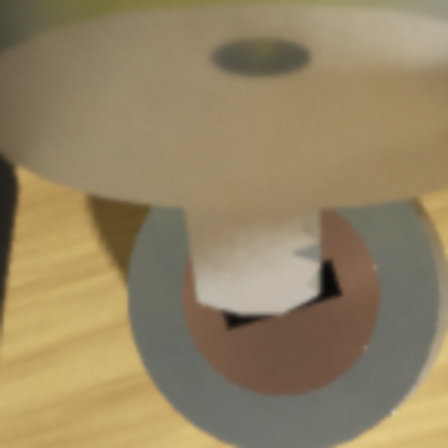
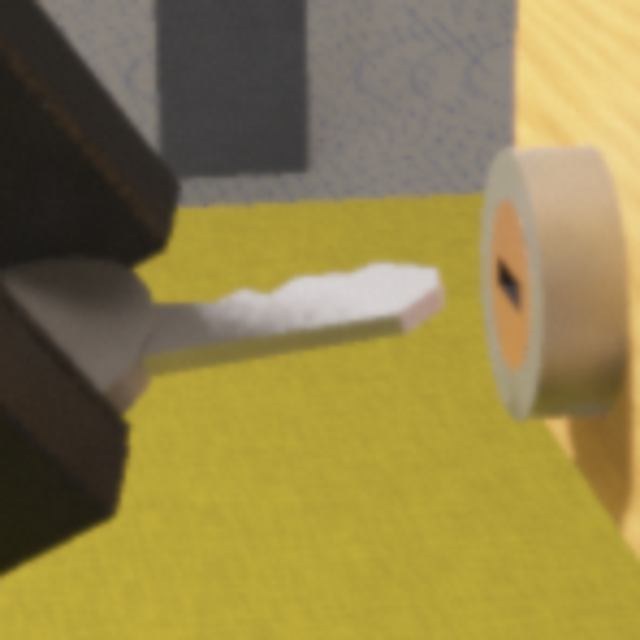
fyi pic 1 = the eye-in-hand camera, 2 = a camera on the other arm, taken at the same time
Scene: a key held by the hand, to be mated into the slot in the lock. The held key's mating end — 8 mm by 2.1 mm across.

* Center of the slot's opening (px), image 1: (279, 294)
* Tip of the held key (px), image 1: (261, 298)
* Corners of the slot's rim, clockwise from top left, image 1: (216, 293), (331, 258), (343, 295), (227, 330)
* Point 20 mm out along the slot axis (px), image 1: (205, 307)
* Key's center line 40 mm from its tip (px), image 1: (260, 58)
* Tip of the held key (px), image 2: (440, 288)
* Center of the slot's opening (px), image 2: (510, 285)
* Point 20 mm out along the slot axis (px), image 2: (266, 298)
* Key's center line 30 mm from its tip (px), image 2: (85, 349)
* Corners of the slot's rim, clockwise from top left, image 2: (499, 254), (522, 285), (521, 317), (498, 285)
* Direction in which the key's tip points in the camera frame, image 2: [0.98, -0.16, -0.13]
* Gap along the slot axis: 0.0058 m
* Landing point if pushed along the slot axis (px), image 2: (510, 284)
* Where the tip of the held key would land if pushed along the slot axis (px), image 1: (279, 294)
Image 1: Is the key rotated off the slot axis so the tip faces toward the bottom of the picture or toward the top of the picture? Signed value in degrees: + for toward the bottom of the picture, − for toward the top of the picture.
17
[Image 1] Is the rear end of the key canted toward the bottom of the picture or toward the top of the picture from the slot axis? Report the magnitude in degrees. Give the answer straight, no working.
Up, 17°
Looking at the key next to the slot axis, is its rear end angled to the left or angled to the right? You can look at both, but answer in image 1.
Right
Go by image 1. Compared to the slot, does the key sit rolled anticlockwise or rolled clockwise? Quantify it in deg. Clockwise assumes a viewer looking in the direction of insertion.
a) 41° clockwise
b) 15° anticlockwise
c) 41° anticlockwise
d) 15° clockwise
d
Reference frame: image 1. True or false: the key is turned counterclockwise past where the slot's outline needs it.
False
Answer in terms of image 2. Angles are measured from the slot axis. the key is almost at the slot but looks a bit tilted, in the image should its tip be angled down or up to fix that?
its tip should be angled down.
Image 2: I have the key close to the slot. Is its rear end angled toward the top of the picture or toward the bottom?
Bottom
